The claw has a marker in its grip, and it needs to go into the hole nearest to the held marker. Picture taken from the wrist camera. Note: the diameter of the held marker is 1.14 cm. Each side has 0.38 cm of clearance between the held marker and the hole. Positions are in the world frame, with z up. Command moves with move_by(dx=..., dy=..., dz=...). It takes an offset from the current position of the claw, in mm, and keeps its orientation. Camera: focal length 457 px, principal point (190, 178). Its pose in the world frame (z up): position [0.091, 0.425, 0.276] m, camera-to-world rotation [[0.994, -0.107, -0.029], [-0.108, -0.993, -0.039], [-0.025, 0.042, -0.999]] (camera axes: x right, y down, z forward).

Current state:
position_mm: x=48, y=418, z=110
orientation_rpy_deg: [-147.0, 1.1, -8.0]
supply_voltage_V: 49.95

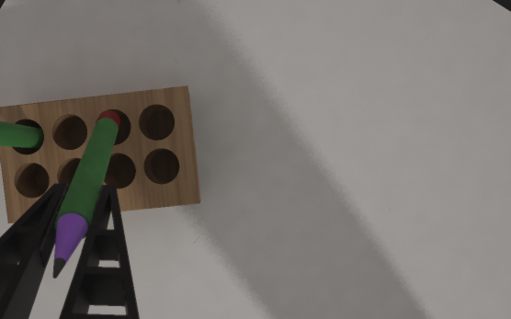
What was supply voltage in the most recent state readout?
49.95 V
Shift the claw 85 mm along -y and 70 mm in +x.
move_by(dx=70, dy=-85, dz=0)
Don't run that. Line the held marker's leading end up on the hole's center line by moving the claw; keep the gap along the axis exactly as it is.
move_by(dx=1, dy=-4, dz=0)
